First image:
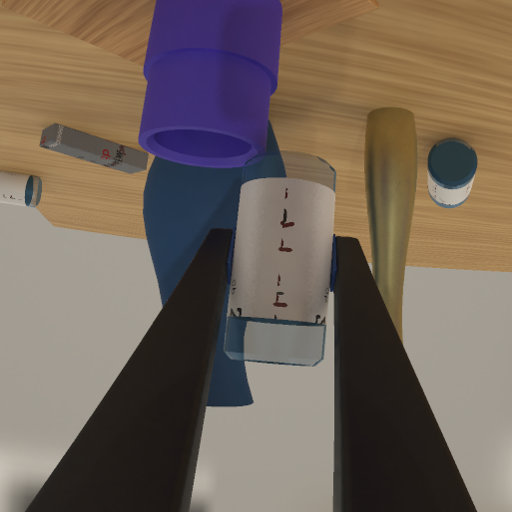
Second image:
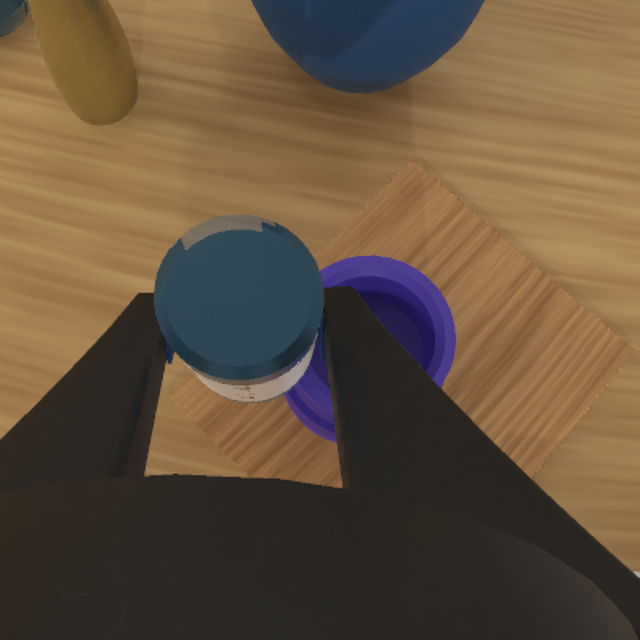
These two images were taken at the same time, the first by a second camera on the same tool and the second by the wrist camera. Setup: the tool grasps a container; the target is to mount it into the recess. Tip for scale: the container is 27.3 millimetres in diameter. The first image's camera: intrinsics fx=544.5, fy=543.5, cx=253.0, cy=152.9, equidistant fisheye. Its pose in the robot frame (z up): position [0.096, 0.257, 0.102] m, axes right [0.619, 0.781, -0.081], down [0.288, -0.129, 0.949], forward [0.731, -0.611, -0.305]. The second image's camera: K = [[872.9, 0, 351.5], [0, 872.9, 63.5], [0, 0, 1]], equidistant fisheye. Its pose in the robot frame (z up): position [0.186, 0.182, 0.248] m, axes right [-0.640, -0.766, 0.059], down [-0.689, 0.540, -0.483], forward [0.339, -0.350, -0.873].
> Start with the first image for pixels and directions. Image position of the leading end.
[290, 165]
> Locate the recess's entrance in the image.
[201, 149]
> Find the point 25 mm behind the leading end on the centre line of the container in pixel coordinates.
[283, 248]
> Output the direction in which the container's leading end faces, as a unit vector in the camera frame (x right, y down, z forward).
[0.10, -0.93, 0.35]
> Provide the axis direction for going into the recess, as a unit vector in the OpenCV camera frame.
[0.08, -0.95, 0.30]
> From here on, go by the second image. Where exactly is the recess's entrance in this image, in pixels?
[371, 336]
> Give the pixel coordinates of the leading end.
[250, 343]
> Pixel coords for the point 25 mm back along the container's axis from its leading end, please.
[246, 325]
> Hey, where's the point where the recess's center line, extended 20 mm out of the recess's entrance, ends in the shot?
[378, 318]
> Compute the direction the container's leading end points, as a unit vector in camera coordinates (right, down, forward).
[-0.08, 0.44, 0.89]
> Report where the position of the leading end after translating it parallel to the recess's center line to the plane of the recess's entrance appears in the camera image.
[251, 345]
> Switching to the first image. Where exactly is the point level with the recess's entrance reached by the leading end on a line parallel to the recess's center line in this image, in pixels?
[291, 154]
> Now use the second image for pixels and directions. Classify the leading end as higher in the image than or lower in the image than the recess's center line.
lower
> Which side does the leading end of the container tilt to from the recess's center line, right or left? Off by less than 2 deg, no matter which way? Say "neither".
neither
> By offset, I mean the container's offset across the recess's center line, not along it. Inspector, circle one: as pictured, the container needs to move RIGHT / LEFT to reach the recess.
Right
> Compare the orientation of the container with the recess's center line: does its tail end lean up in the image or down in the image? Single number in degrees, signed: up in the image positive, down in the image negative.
-3
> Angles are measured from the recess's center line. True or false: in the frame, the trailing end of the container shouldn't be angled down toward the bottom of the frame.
True
